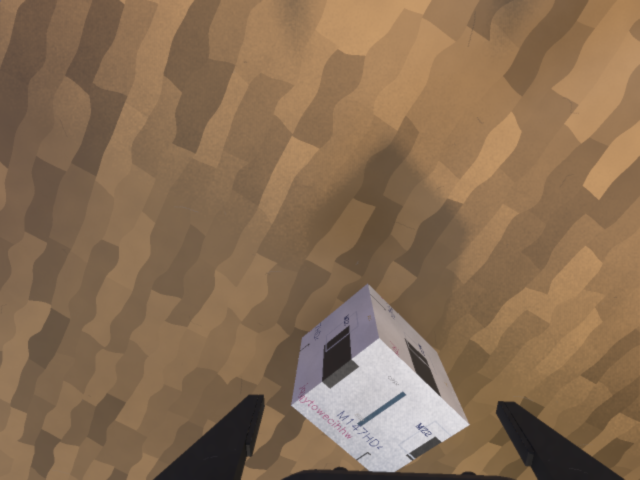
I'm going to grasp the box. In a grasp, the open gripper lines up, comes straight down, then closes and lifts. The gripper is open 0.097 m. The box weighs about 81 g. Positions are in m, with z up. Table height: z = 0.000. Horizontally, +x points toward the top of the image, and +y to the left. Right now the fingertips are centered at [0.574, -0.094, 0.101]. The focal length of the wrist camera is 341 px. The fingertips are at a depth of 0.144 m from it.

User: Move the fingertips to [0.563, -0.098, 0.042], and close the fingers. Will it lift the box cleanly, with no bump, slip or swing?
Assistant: No

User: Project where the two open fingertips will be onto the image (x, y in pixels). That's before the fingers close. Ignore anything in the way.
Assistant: [291, 340] and [455, 343]

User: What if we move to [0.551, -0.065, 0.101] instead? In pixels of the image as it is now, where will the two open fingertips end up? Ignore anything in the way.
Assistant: [205, 439] and [422, 446]

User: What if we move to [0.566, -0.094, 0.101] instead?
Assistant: [265, 414] and [493, 421]

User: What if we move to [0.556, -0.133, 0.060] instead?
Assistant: [351, 372] and [530, 376]
